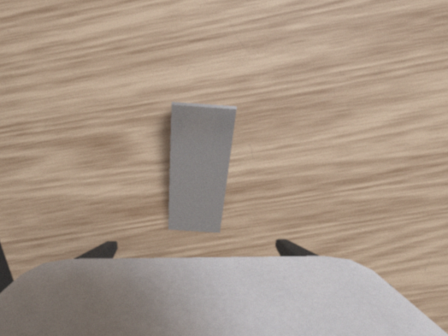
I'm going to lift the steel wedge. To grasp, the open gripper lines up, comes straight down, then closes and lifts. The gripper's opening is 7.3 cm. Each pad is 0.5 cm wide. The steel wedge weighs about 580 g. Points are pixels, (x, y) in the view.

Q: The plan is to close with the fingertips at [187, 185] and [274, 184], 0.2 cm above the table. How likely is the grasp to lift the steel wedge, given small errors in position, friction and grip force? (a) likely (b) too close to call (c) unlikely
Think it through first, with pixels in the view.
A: Way in: a finger hits the steel wedge at [186, 186].
Answer: c
